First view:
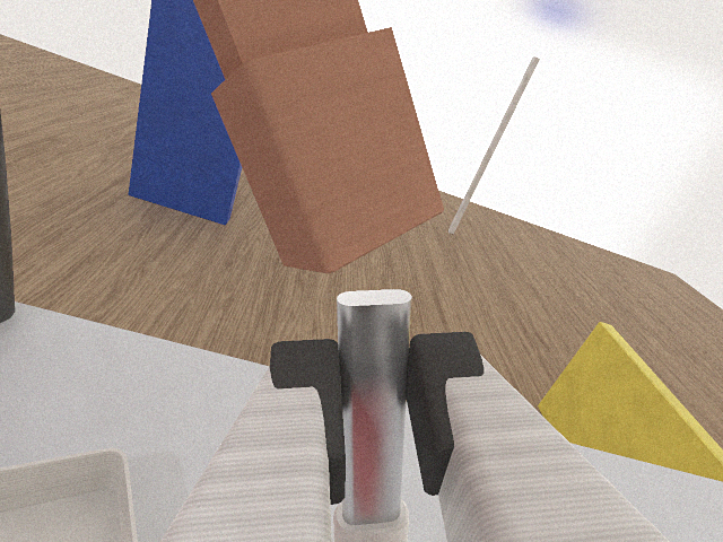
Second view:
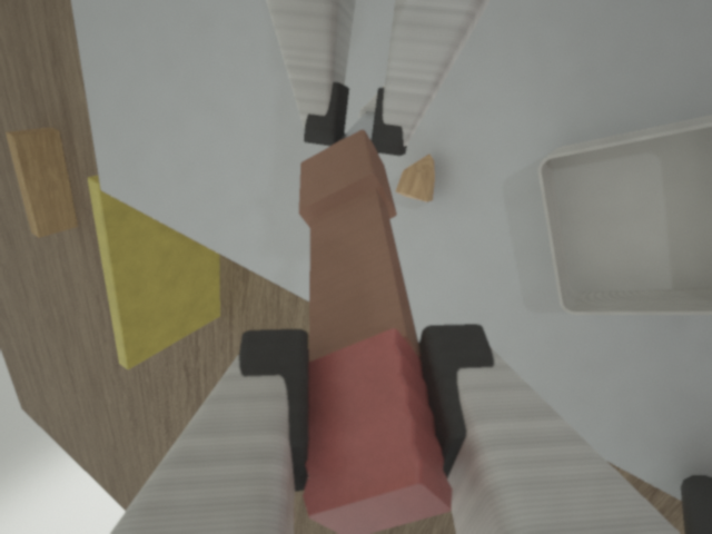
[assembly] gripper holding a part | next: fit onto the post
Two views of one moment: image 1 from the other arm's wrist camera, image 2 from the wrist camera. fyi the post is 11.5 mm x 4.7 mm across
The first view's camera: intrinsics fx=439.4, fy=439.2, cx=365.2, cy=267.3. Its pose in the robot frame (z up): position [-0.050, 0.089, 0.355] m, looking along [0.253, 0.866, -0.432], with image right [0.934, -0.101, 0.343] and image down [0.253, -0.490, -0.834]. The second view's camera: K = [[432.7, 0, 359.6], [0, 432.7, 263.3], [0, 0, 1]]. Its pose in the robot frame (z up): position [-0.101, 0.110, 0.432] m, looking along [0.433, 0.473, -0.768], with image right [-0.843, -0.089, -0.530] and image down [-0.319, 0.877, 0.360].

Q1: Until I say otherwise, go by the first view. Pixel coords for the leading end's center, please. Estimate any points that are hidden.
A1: [363, 239]
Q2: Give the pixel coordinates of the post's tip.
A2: [374, 297]
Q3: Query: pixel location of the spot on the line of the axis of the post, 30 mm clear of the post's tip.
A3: [377, 83]
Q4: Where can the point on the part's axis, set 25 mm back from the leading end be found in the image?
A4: [297, 50]
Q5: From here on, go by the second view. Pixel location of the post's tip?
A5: [345, 158]
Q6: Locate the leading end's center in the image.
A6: [343, 164]
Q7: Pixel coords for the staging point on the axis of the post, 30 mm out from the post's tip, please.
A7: [314, 198]
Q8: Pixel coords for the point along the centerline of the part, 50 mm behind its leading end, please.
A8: [356, 290]
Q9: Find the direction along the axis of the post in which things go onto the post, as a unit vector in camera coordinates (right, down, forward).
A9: [0.23, -0.53, 0.82]
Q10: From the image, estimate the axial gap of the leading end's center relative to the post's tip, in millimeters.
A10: 10.1 mm
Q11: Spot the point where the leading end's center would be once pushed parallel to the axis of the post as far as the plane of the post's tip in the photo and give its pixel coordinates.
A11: [351, 153]
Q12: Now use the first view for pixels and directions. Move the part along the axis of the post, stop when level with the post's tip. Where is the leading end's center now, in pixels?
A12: [363, 303]
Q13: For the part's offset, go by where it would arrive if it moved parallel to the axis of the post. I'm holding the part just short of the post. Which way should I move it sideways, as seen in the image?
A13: Right.
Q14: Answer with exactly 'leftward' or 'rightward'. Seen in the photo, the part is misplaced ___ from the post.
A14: leftward
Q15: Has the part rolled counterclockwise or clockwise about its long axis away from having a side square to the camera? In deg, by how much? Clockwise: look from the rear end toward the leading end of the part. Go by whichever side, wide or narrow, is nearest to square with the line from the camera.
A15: Counterclockwise, 31°
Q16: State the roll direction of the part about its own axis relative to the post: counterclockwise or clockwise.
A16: Counterclockwise
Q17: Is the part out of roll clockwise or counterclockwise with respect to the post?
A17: Counterclockwise
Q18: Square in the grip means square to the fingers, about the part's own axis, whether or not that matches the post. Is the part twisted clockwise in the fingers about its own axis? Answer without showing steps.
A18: No
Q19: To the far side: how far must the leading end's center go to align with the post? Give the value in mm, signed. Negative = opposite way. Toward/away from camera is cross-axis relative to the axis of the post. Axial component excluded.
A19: 1.9
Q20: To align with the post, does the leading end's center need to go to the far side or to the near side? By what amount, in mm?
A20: Far side, 1.9 mm
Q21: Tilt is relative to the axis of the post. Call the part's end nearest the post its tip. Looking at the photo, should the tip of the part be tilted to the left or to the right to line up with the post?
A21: To the left.
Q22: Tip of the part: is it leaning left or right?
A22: Right.
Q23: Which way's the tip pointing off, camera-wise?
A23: Toward the camera.
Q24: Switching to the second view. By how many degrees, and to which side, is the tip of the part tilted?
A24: 18° to the left
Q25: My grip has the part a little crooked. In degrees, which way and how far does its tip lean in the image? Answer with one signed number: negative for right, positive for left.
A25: 18°
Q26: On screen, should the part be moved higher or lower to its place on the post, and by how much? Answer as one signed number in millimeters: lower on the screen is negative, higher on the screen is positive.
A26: -1.6 mm
